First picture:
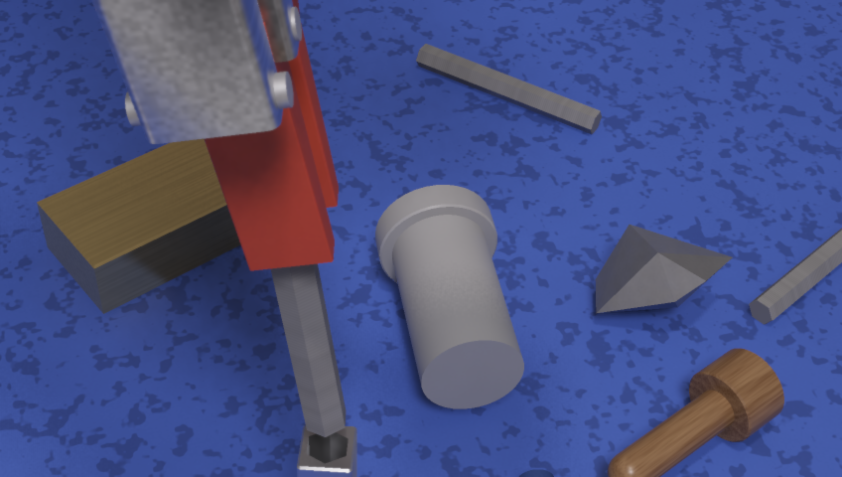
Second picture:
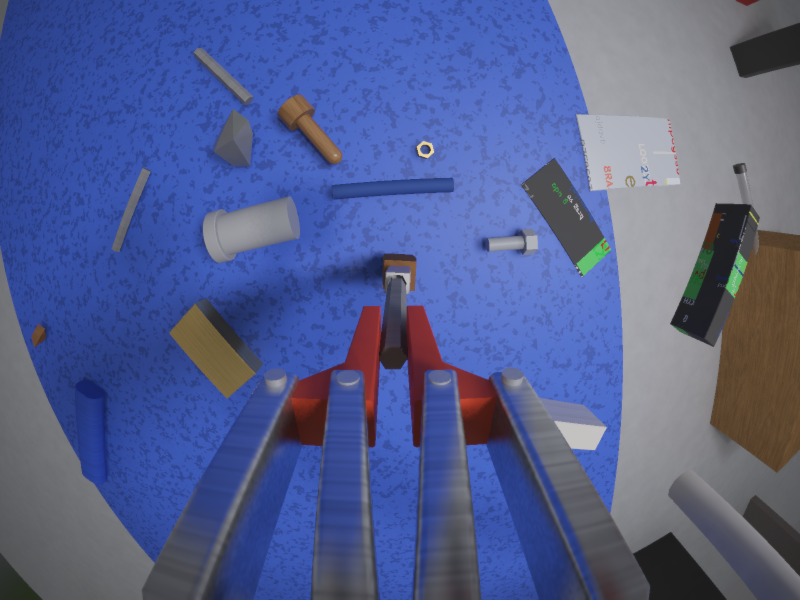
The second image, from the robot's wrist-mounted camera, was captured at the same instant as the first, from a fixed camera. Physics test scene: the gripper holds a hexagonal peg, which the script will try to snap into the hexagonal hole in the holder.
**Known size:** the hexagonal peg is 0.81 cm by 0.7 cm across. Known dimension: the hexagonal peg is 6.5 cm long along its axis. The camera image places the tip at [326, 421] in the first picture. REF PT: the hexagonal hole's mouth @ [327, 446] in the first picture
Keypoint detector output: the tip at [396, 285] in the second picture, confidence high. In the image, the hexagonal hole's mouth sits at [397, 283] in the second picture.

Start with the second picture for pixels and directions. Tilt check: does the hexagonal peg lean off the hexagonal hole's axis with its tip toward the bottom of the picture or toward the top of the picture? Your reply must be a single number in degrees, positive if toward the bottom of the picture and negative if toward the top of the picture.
-7.4
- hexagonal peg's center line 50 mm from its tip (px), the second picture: [394, 334]
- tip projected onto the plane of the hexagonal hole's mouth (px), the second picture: [397, 283]
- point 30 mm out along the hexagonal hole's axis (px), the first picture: [325, 327]
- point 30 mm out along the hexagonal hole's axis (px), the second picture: [393, 296]
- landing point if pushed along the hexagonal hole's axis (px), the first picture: [327, 446]
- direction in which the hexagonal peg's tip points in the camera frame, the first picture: [0.09, 0.76, 0.64]
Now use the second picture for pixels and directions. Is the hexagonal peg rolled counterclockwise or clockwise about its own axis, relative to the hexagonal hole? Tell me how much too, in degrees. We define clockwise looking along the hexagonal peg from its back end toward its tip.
counterclockwise, 2.9 degrees
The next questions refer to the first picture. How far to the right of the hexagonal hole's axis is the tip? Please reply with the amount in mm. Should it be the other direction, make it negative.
0
